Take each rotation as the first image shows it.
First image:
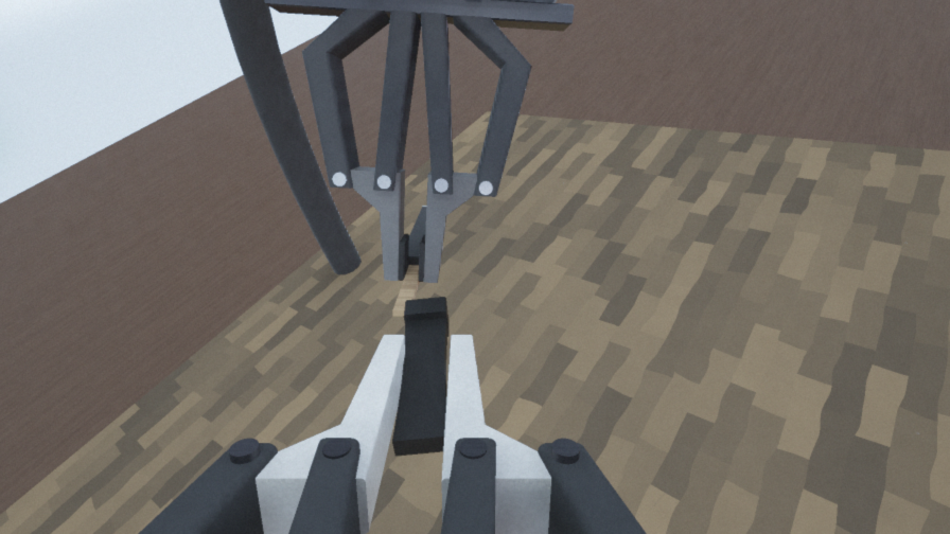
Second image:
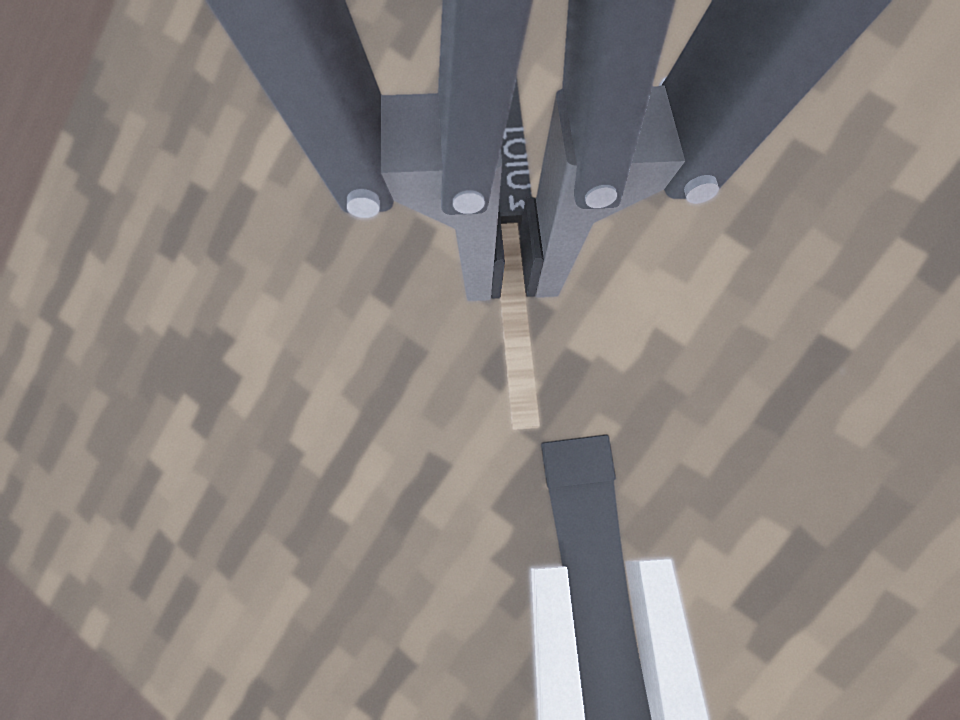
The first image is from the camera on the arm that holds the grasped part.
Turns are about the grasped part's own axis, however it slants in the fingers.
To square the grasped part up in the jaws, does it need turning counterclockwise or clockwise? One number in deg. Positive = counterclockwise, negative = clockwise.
-5

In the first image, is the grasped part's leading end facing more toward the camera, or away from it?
away
